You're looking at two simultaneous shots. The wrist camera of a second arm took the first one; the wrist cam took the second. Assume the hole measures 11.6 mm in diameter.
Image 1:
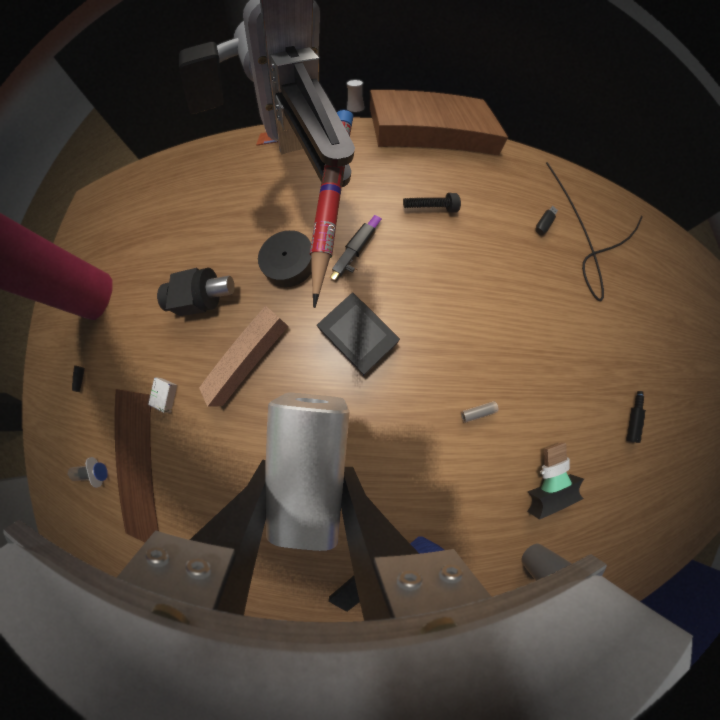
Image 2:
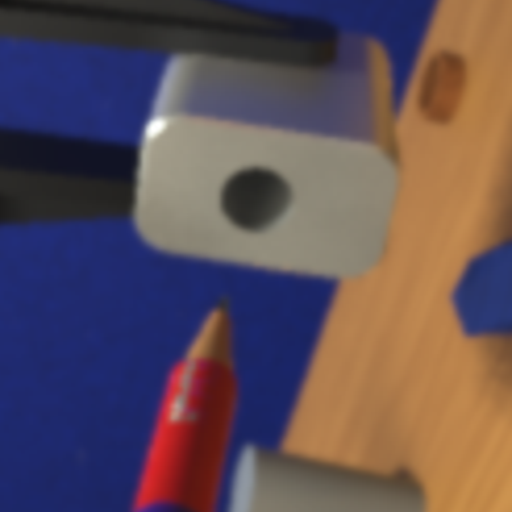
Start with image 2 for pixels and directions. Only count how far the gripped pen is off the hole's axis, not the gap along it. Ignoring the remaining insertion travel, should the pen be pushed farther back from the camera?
Yes.

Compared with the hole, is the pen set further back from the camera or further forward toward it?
Further forward

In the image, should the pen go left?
No

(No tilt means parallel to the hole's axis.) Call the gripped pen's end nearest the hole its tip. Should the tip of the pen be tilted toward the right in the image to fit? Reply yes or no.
no

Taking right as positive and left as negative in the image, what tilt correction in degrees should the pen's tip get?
-4°
